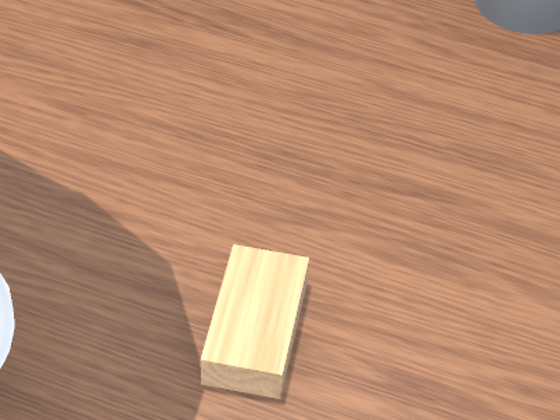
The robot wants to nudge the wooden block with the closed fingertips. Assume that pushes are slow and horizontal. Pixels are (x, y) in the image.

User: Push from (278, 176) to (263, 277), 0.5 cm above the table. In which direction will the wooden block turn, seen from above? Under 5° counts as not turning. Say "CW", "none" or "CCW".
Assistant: none
